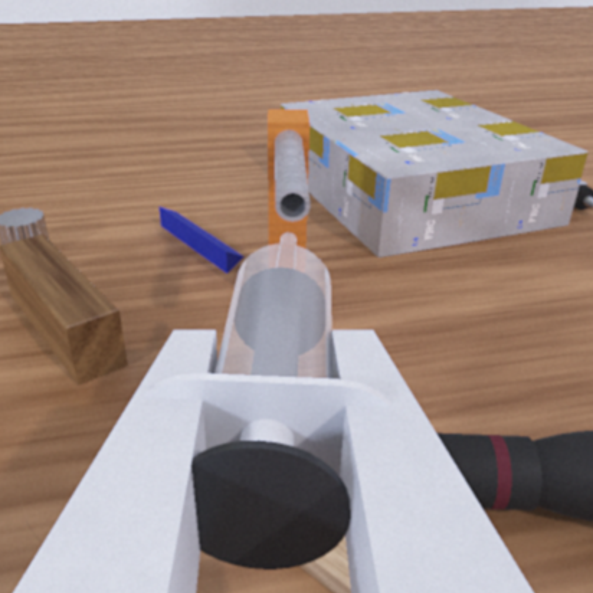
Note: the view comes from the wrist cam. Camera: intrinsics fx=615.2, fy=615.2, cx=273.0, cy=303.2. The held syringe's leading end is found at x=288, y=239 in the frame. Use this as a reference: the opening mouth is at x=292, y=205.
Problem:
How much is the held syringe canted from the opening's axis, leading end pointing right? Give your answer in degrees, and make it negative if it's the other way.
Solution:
4

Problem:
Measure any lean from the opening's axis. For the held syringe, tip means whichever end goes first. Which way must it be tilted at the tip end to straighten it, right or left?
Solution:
left

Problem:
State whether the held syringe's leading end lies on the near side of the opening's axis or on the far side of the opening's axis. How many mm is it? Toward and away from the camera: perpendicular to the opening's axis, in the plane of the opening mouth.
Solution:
5 mm to the far side

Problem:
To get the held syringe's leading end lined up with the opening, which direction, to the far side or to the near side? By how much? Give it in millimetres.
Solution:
5 mm to the near side

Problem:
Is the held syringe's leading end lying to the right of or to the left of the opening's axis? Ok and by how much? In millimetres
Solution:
2 mm left

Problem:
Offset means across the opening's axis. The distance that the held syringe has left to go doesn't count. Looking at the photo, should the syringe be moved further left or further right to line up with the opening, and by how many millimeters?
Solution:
Further right, 2 mm

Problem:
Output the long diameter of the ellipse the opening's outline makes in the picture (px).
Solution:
26

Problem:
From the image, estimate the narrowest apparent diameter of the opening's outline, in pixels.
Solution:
24

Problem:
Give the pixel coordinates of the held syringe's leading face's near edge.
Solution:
x=288, y=232

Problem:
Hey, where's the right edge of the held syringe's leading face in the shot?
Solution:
x=296, y=239

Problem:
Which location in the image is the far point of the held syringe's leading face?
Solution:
x=288, y=246

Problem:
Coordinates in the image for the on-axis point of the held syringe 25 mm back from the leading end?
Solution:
x=283, y=287

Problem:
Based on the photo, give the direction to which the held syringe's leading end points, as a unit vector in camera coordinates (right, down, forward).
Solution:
[0.07, -0.53, 0.84]

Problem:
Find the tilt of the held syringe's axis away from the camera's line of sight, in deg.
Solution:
26

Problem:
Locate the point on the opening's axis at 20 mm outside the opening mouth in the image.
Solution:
x=294, y=236

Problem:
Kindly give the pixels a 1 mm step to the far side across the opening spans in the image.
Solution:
3.4

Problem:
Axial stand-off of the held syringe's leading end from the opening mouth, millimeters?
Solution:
11 mm

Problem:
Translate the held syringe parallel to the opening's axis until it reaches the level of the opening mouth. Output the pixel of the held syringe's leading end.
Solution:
x=287, y=222

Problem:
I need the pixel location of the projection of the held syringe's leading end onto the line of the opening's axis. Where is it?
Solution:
x=293, y=221
